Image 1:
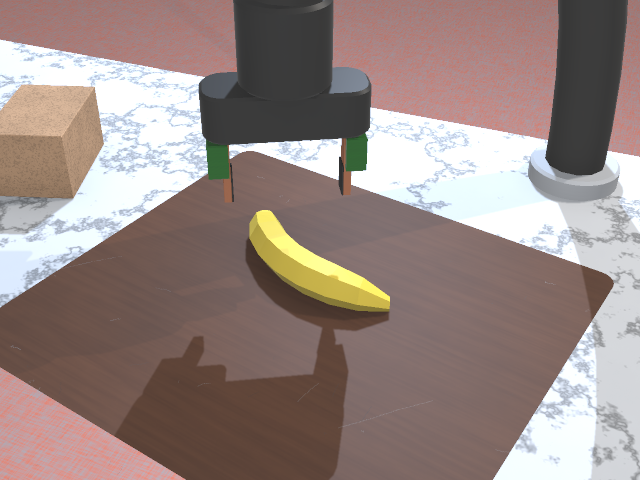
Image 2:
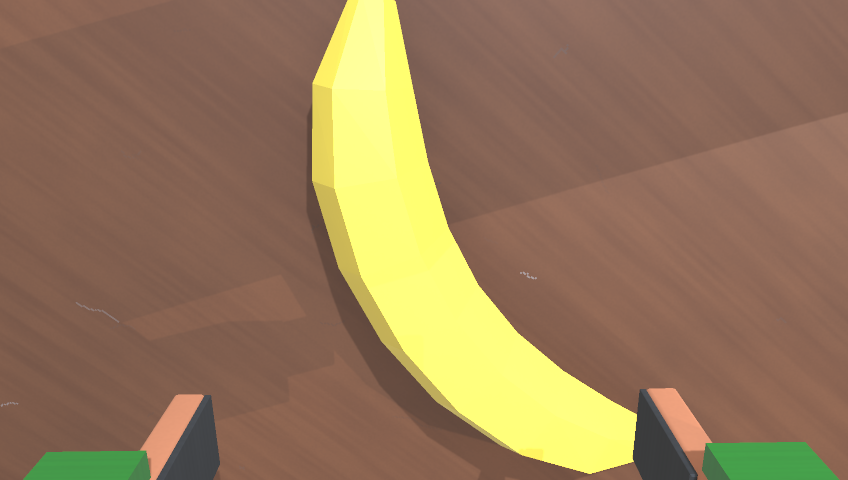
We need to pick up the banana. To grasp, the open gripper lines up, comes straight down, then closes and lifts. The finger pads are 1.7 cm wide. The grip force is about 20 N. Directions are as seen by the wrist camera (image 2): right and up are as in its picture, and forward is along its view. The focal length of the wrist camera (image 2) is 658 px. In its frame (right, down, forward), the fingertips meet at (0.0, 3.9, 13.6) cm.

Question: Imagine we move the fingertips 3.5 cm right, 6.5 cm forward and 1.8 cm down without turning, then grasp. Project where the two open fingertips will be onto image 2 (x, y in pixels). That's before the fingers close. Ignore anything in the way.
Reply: (396, 426) and (680, 423)

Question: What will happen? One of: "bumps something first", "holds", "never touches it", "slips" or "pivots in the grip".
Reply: slips

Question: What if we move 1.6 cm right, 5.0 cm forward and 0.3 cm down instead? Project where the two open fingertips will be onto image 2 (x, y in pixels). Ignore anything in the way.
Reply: (329, 387) and (635, 383)

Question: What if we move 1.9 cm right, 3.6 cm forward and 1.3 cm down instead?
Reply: (330, 438) and (662, 433)

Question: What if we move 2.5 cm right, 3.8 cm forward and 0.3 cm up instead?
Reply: (356, 376) and (683, 371)

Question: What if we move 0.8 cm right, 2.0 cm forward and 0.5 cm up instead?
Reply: (275, 383) and (641, 378)
